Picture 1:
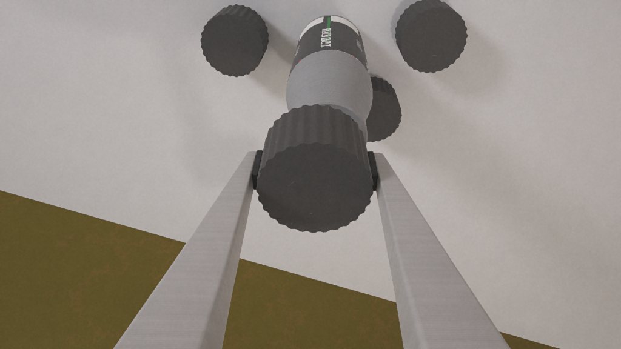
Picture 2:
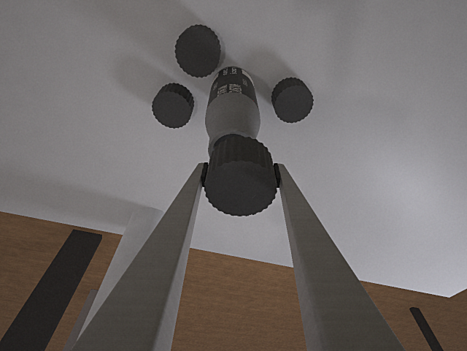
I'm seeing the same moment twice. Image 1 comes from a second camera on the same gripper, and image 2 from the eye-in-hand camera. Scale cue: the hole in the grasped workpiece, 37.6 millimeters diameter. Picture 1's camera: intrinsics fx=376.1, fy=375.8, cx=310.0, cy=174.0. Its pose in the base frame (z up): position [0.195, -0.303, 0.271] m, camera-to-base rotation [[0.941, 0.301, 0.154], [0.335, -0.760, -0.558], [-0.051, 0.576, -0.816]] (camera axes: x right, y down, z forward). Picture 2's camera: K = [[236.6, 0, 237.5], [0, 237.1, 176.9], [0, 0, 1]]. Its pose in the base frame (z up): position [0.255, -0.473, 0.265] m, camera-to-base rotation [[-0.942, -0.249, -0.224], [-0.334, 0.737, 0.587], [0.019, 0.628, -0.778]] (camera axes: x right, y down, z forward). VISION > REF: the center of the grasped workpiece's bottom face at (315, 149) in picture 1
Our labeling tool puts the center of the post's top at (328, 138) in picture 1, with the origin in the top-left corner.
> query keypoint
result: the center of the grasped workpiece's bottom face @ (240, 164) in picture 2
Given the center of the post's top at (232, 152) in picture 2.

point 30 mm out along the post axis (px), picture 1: (327, 177)
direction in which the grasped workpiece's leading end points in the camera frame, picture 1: [0.02, -0.60, 0.80]
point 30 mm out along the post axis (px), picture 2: (233, 178)
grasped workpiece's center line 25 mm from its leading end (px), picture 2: (240, 187)
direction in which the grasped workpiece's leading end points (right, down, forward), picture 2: [0.02, -0.60, 0.80]
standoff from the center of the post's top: 12.8 mm
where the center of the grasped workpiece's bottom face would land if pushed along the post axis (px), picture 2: (240, 154)
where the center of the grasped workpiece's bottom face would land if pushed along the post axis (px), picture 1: (316, 135)

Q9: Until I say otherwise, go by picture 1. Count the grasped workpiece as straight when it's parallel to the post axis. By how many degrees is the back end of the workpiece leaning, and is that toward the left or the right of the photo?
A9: 2°, toward the right.

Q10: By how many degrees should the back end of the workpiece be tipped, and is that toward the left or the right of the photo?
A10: 2°, toward the left.

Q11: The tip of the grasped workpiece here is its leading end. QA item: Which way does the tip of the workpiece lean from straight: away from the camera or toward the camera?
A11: The tip leans 2° toward the camera.

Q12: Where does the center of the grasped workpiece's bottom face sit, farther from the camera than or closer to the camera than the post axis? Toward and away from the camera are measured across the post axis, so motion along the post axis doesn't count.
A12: closer

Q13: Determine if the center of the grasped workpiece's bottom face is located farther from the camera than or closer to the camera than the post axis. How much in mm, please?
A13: closer, 1.7 mm

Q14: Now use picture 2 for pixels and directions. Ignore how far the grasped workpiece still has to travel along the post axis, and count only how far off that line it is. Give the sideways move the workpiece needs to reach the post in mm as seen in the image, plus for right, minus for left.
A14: -5.4 mm
